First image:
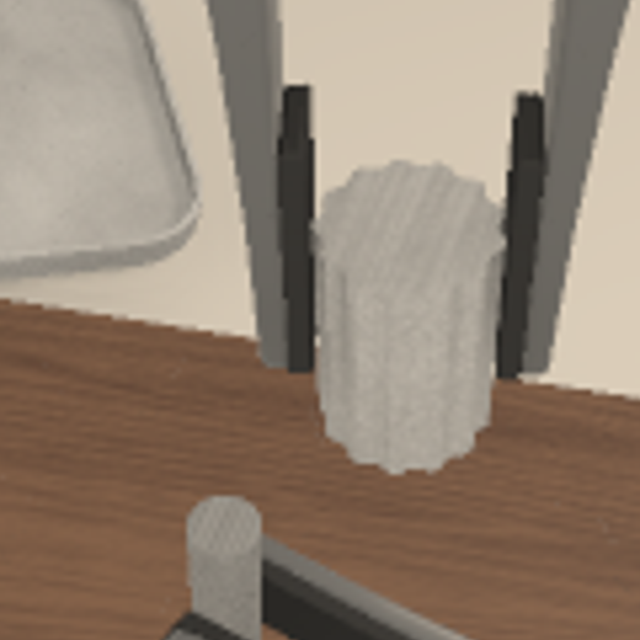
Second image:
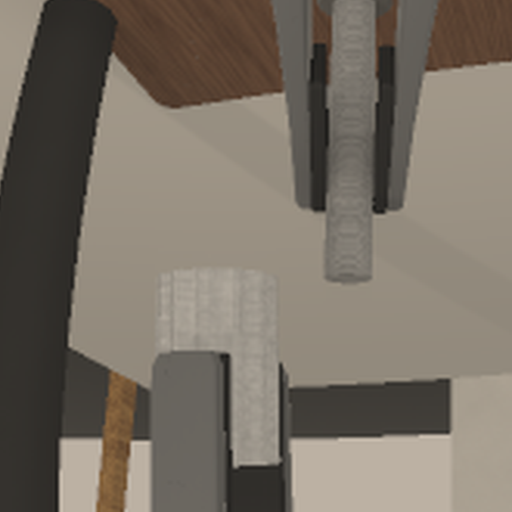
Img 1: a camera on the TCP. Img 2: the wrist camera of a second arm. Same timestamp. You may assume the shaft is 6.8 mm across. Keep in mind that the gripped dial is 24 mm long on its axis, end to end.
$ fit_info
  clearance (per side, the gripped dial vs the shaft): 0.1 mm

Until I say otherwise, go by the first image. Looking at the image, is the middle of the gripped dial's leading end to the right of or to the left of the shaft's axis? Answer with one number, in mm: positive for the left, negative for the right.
-15.9

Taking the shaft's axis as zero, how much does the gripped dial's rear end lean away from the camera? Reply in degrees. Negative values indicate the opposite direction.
-2

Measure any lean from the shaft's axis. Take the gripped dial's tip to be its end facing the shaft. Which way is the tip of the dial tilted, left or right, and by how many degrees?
Right, 3 degrees

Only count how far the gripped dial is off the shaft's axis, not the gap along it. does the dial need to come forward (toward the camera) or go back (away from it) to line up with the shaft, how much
forward, 12.7 mm

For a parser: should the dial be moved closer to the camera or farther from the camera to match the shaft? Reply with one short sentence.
It should be moved closer to the camera.
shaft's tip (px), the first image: [224, 526]
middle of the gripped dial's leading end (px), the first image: [404, 404]
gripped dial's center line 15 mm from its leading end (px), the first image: [407, 298]
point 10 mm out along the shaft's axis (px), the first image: [222, 458]
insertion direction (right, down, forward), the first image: [-0.10, 0.65, 0.75]
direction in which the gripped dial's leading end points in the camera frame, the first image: [-0.04, 0.63, 0.77]
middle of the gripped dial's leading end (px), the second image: [217, 278]
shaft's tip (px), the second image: [347, 278]
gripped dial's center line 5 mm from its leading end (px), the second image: [217, 316]
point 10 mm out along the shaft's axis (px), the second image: [346, 348]
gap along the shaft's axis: 2.8 mm
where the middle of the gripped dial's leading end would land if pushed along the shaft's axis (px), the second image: [218, 256]
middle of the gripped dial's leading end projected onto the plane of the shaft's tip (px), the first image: [402, 423]
